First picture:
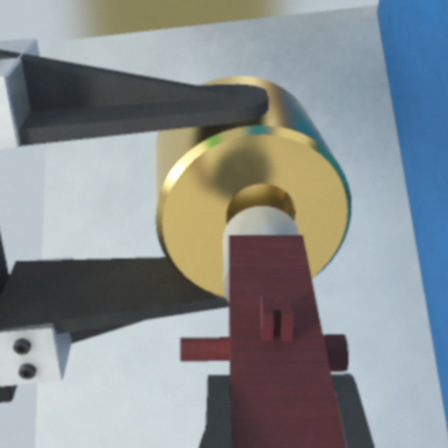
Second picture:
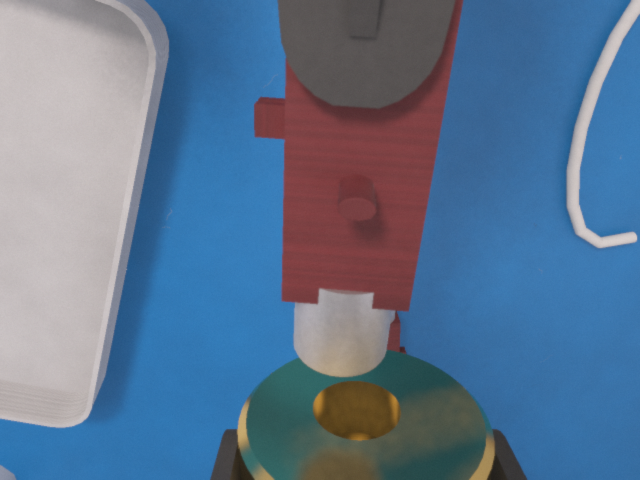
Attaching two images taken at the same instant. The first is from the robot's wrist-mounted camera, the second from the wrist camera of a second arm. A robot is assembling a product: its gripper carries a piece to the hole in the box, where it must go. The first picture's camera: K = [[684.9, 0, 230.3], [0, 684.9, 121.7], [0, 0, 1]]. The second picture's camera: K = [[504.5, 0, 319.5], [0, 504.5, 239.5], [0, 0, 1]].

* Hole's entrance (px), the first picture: [260, 215]
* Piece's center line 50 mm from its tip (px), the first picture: [278, 423]
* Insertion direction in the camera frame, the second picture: [0.00, 0.93, 0.36]

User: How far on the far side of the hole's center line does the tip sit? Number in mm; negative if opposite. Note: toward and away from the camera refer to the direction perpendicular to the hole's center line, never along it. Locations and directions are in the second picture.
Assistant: -2.5

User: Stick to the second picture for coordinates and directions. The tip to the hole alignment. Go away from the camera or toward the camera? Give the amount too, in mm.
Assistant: Away, 2.5 mm
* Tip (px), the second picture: [339, 346]
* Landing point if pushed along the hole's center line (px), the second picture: [338, 416]
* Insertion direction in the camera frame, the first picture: [-0.11, -0.36, 0.92]
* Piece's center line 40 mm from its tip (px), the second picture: [359, 128]
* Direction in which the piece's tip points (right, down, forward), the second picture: [-0.06, 0.89, 0.46]
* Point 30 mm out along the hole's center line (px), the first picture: [283, 287]
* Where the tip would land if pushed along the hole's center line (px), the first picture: [251, 203]
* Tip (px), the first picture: [261, 237]
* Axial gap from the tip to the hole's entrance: 15.8 mm

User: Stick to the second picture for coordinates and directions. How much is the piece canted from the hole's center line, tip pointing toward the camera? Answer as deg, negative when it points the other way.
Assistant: -6

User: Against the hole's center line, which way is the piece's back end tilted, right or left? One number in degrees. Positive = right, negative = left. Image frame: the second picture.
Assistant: 4

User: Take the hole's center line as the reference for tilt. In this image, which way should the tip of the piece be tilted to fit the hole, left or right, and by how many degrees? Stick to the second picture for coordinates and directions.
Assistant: Right, 4 degrees
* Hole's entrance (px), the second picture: [356, 408]
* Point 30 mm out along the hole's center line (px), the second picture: [361, 270]
